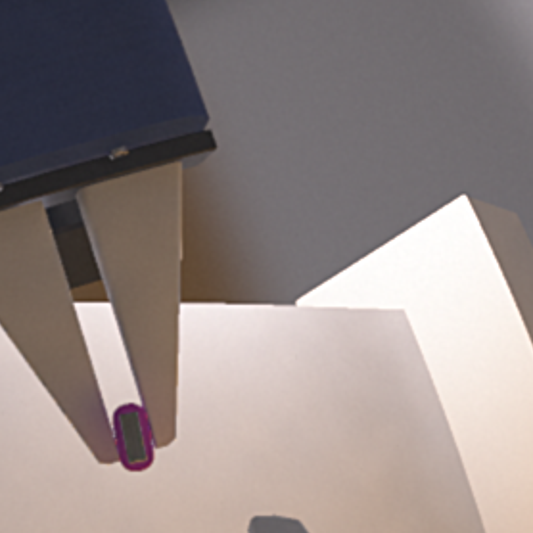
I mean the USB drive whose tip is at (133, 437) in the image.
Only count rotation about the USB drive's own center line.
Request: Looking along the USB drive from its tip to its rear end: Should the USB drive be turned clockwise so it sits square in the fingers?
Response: No
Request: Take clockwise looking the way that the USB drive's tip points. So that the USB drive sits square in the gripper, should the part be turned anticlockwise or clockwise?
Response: Clockwise
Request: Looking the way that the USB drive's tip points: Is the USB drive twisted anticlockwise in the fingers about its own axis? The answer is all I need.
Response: Yes
